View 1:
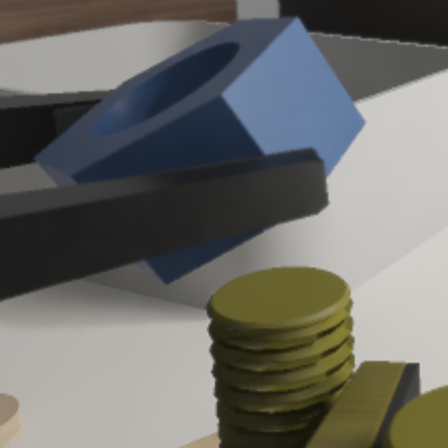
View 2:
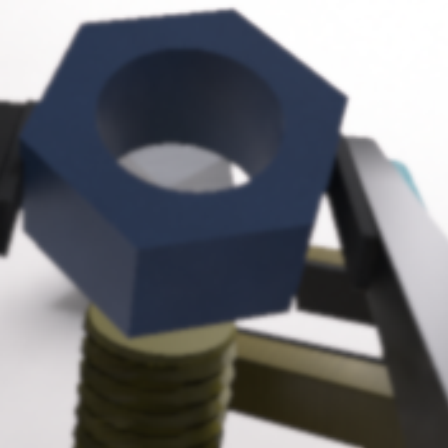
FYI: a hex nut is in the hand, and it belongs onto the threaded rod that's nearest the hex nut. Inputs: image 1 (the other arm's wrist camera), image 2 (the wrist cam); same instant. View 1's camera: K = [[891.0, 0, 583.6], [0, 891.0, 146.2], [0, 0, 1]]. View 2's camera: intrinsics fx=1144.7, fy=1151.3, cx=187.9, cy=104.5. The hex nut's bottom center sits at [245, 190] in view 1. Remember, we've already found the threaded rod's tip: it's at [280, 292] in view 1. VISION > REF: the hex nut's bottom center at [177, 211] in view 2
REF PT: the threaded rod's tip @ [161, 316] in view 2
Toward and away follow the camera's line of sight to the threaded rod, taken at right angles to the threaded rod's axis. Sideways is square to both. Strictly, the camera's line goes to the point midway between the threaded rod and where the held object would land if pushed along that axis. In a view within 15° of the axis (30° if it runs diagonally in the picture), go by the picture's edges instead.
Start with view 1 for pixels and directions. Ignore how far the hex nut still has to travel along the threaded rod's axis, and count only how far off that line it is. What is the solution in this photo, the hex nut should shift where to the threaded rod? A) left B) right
B

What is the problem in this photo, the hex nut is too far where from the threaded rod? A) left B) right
A

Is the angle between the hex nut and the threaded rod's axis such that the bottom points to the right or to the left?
Right

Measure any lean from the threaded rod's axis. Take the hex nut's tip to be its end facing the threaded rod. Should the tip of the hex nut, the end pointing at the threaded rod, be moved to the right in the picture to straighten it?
No

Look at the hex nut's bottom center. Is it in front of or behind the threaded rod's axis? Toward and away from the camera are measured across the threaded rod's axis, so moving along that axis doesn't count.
In front

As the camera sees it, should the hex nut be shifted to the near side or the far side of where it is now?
the far side

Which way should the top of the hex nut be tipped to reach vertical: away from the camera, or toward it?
away
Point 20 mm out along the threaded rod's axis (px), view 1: [272, 181]
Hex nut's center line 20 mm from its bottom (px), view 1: [168, 89]
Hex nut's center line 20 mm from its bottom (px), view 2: [190, 117]
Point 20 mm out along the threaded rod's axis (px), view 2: [175, 194]
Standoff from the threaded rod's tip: 19 mm
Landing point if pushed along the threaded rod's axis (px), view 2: [163, 330]
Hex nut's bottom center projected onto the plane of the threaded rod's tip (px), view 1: [253, 298]
